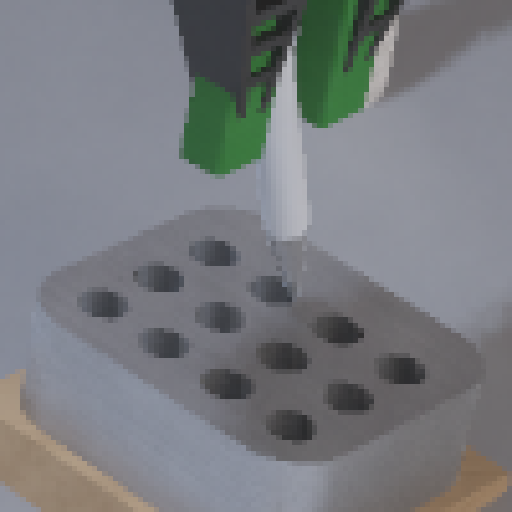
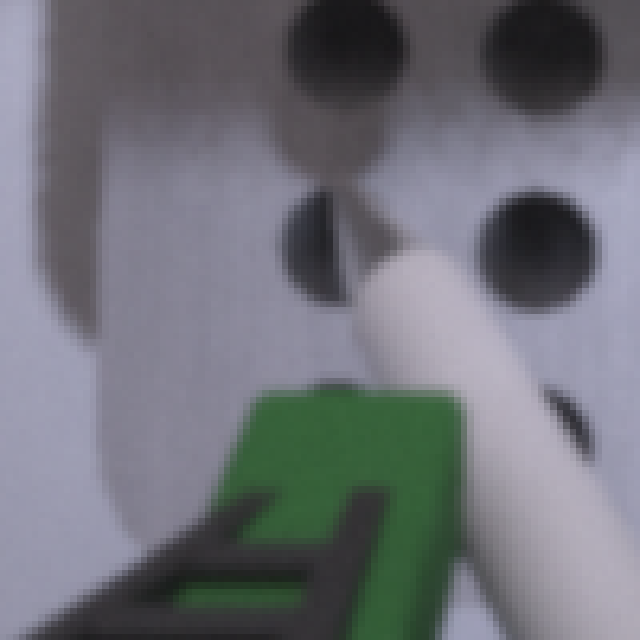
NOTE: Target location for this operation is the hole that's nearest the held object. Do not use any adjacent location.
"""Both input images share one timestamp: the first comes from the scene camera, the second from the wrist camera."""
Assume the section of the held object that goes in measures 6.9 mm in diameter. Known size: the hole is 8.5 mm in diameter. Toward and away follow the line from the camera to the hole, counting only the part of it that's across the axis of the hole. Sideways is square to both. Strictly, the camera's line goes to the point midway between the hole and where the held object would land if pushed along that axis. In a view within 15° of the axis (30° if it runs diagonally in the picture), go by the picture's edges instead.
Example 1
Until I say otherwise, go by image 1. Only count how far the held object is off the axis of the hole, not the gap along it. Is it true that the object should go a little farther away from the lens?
Yes

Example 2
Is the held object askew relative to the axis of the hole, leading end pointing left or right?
Right

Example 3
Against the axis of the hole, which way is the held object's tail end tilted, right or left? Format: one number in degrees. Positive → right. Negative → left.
-11.9

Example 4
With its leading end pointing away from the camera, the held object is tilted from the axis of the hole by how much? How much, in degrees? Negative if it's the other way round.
19.7

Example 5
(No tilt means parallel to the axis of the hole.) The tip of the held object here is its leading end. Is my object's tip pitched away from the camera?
Yes.
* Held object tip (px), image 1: (295, 301)
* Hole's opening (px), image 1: (274, 291)
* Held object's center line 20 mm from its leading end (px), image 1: (286, 220)
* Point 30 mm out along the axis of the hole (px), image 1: (308, 133)
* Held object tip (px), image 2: (340, 185)
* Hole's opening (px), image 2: (341, 246)
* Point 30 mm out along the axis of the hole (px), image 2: (243, 488)
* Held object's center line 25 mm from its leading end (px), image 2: (434, 350)
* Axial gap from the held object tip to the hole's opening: 0.4 mm
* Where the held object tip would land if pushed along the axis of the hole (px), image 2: (341, 182)
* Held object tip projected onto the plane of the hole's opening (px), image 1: (295, 303)
